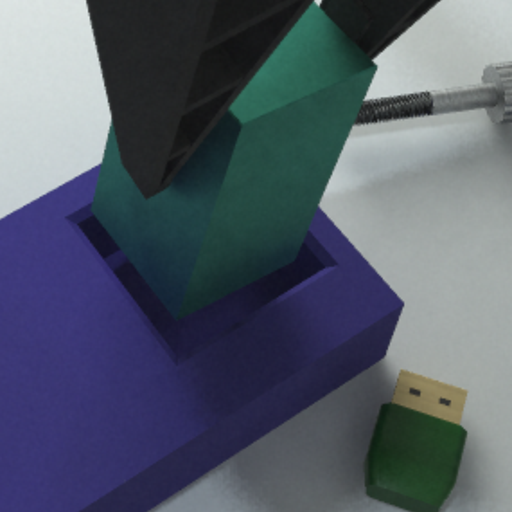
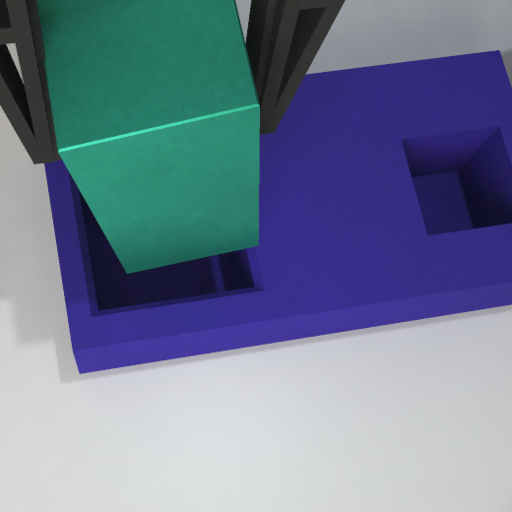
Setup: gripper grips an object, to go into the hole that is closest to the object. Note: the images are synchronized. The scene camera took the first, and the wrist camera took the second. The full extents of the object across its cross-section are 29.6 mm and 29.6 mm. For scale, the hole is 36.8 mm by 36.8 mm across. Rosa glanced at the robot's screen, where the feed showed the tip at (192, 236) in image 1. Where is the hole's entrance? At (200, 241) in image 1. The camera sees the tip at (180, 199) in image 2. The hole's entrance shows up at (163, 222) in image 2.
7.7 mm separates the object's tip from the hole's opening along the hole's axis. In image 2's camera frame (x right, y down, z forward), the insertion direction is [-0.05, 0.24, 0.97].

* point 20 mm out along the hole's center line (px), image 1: (205, 188)
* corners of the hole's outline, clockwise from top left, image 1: (76, 219), (219, 138), (327, 263), (178, 354)
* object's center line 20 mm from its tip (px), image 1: (212, 173)
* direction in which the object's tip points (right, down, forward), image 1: [-0.13, 0.64, 0.76]
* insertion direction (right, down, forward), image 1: [0.02, 0.56, 0.83]
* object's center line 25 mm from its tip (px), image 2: (166, 145)
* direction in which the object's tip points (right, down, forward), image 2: [0.13, 0.20, 0.97]
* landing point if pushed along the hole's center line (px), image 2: (178, 213)
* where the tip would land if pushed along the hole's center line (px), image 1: (190, 255)

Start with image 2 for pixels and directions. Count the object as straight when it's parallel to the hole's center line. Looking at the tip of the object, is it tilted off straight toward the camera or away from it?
Away

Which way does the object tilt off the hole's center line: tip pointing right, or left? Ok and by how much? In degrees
10° right

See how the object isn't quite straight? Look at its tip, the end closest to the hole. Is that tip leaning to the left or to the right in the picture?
Right

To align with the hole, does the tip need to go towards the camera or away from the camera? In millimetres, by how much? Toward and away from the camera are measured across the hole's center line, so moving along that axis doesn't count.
2.7 mm towards

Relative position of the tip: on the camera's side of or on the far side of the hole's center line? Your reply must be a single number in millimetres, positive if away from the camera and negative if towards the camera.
2.7

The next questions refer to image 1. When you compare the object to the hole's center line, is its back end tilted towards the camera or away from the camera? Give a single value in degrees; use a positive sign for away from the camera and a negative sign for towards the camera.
7

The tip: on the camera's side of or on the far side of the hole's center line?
camera's side

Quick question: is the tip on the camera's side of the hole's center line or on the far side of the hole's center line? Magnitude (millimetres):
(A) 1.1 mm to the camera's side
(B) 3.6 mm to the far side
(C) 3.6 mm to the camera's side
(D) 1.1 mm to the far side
C
